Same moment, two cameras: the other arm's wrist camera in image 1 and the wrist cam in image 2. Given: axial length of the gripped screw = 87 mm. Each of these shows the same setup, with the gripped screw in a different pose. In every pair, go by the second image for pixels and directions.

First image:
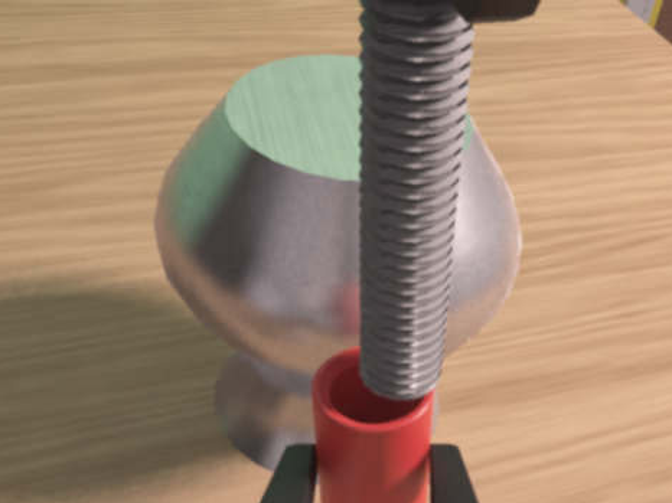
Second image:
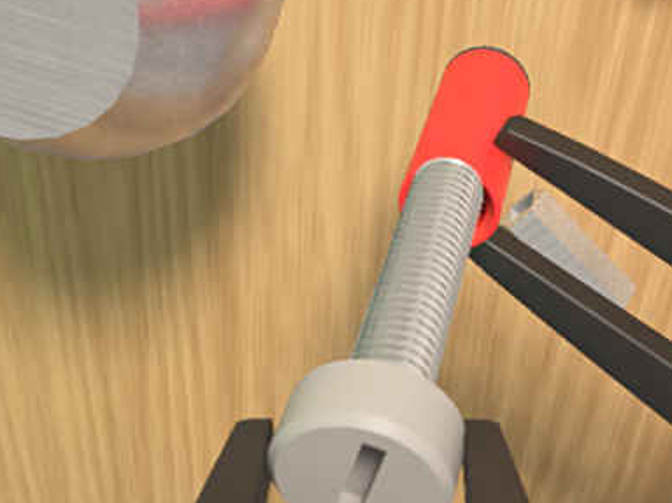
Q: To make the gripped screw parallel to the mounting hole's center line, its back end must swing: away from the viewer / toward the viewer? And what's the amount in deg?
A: Away, 1 degree
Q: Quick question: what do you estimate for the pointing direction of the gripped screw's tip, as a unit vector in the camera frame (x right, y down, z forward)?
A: [0.18, -0.67, 0.72]

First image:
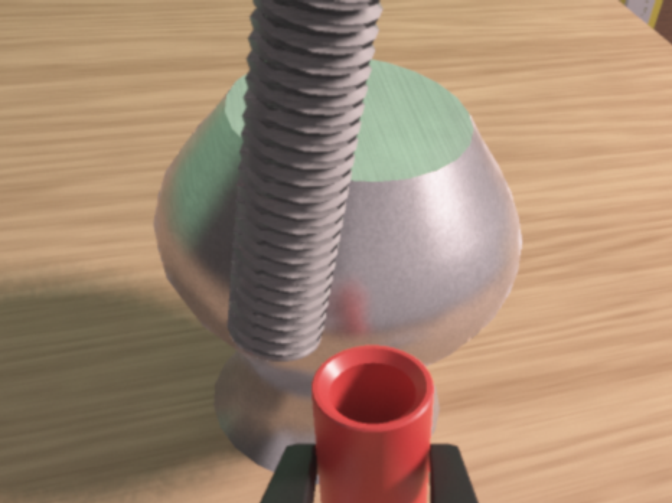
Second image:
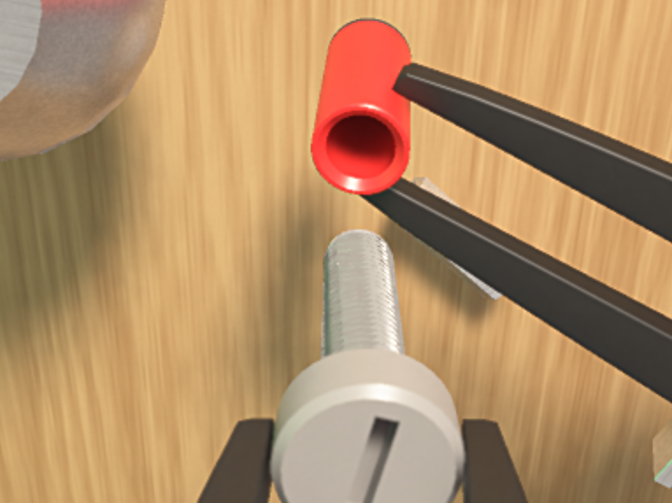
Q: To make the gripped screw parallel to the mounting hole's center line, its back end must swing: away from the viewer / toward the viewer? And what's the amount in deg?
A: Away, 10 degrees
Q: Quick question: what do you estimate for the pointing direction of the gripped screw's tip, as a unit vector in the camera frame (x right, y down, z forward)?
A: [-0.08, -0.48, 0.87]

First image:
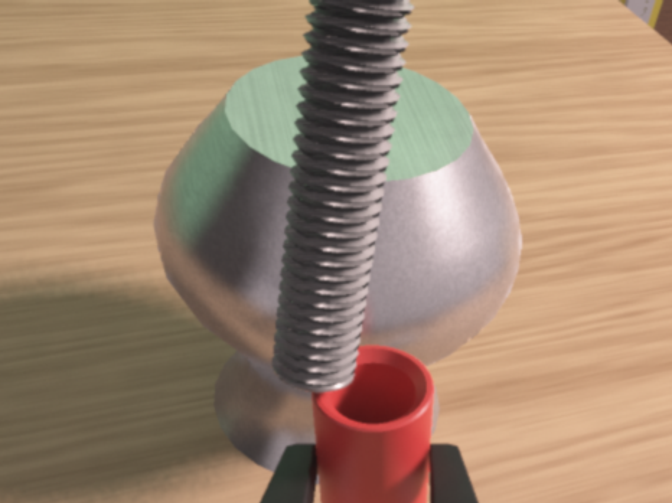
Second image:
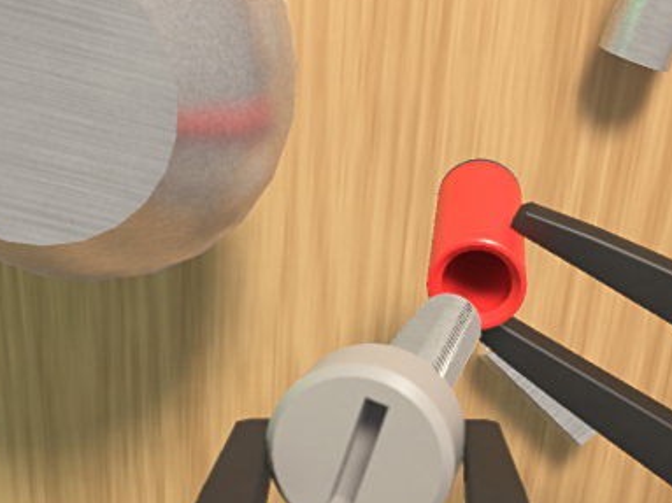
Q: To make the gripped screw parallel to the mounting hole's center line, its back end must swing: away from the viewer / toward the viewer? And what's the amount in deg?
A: Away, 14 degrees
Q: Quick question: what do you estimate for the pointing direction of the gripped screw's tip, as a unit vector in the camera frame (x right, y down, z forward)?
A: [0.18, -0.28, 0.94]

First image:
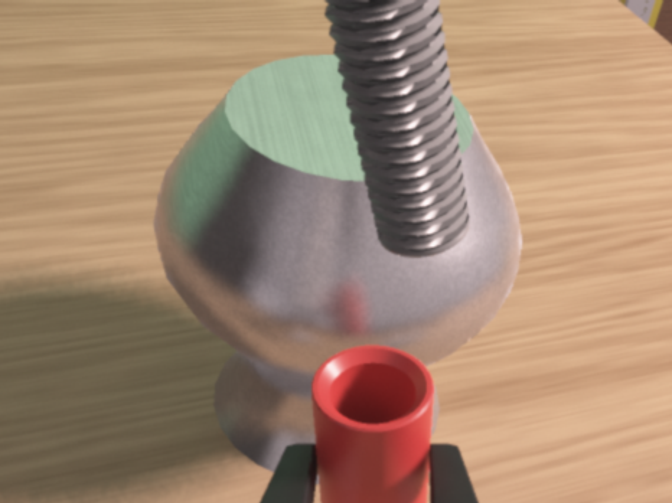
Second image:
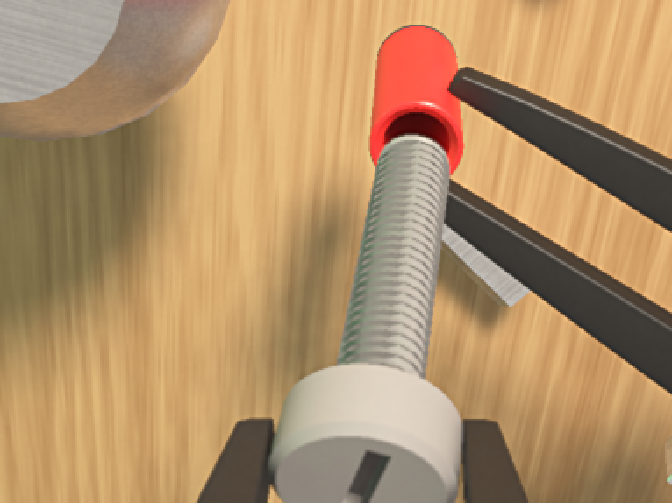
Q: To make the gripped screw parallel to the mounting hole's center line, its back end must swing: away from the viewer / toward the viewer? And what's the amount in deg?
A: Toward, 10 degrees
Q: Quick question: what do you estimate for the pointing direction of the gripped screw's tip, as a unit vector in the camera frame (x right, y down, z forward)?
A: [0.08, -0.73, 0.68]

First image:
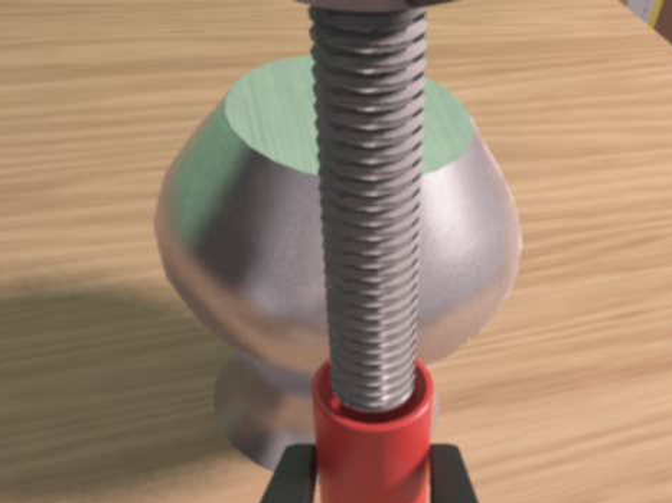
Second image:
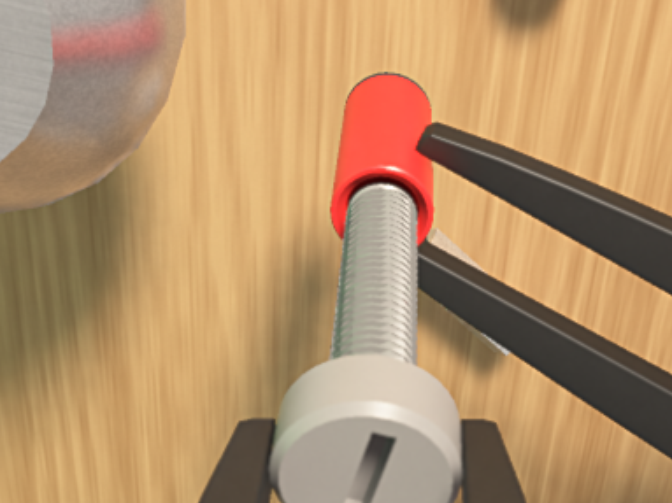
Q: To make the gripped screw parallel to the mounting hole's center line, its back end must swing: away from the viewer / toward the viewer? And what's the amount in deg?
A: 0 degrees
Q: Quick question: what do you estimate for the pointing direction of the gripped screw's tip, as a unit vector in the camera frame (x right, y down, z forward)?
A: [-0.01, -0.60, 0.80]
